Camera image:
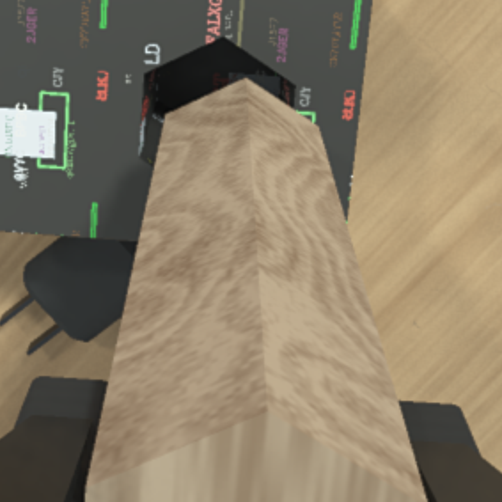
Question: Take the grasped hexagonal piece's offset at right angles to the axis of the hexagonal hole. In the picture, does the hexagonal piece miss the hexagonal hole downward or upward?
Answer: It misses downward in the picture.

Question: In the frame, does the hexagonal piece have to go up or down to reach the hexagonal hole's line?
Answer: It has to go up in the frame.

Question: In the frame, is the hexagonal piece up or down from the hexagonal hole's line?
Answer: It's down from the line in the frame.

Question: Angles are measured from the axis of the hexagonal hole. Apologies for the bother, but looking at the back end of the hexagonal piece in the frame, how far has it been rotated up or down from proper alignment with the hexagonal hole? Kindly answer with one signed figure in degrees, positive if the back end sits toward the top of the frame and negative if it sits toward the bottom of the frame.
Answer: -2°

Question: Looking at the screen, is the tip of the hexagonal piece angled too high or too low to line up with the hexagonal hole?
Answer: Too high

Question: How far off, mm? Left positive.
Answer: -5 mm

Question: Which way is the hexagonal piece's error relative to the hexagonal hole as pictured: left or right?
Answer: Right

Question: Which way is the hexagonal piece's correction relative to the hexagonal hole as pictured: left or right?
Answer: Left
